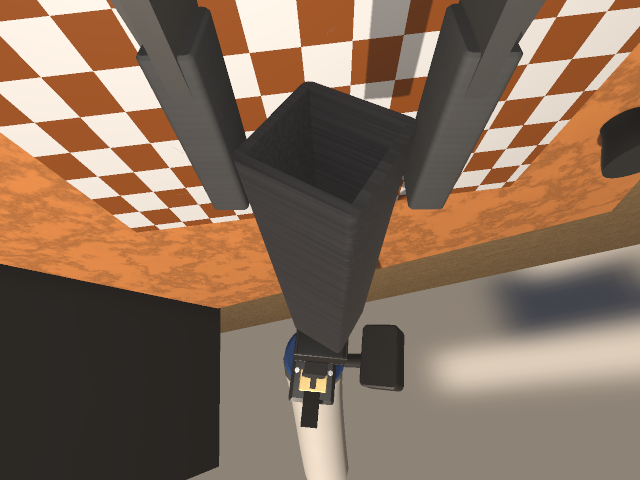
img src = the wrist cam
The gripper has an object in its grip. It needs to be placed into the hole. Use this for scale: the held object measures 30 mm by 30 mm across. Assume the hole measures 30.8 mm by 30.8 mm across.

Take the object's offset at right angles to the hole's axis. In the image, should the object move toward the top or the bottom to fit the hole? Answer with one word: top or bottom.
bottom

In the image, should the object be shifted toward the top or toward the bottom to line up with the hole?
Toward the bottom

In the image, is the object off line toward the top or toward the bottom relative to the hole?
Toward the top

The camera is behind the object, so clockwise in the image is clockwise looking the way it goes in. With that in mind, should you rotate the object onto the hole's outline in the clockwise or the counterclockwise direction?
Rotate it in the counterclockwise direction.

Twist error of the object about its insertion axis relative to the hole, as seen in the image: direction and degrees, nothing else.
clockwise 26°

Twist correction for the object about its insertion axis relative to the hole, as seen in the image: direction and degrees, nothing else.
counterclockwise 26°

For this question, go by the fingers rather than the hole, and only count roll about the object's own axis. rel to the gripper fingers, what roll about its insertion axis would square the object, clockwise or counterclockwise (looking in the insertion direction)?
counterclockwise

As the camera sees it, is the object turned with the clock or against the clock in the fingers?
with

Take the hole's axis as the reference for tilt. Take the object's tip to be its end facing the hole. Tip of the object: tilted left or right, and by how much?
Right by 4°

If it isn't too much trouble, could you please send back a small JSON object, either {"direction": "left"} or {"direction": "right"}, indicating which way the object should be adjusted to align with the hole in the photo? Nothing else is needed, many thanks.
{"direction": "left"}

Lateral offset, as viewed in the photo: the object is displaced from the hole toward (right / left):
Right

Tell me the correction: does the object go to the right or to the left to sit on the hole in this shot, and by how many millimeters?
To the left, 2.5 millimeters
